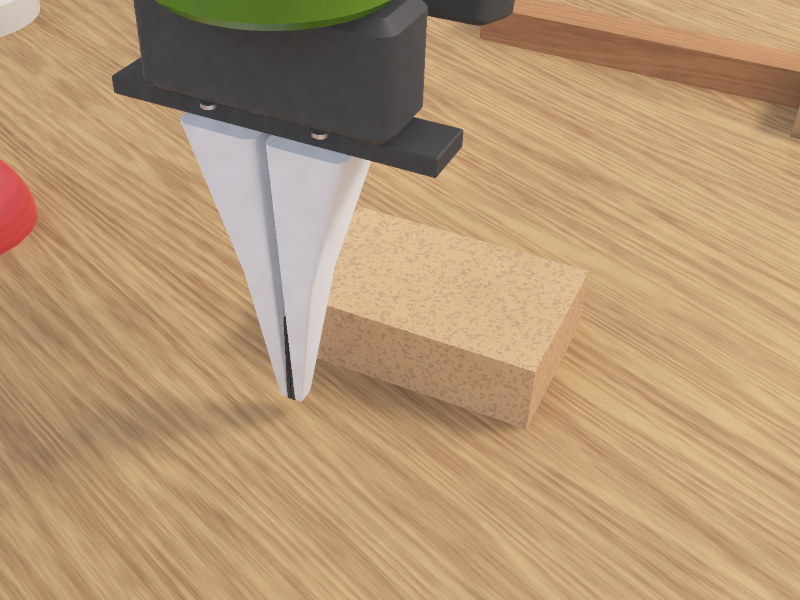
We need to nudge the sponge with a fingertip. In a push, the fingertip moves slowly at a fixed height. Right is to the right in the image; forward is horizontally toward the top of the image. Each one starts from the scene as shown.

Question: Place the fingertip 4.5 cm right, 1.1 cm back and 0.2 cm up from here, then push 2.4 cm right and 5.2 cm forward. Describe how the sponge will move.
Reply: It slides, and turns counterclockwise by about 30° (seen from above).

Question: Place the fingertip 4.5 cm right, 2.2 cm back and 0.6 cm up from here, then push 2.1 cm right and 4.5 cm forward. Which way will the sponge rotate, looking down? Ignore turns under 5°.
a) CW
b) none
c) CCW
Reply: c

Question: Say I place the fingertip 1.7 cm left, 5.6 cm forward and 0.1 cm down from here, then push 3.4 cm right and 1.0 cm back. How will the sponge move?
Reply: It slides along with almost no turn.

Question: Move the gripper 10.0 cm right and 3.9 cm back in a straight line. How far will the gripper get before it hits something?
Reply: All the way

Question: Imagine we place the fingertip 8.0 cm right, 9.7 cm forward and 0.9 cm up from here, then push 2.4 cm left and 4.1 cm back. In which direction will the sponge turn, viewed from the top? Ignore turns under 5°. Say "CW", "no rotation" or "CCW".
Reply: no rotation

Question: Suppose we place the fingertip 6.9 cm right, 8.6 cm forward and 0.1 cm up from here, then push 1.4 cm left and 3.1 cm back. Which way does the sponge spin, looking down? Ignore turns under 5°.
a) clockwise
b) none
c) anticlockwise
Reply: b

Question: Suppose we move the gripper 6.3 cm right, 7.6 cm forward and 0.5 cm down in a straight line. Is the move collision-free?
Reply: No

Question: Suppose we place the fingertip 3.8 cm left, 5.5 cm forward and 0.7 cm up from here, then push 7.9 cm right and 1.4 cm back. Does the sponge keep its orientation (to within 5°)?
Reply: Yes

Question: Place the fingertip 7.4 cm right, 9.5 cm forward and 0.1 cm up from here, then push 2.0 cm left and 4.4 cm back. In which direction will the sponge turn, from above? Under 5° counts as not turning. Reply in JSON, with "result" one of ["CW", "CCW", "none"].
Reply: {"result": "none"}

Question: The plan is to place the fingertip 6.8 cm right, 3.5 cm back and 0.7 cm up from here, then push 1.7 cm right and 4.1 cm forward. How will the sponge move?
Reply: It slides, and turns counterclockwise by about 15° (seen from above).

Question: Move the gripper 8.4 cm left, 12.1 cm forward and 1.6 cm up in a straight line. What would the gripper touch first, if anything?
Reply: Nothing
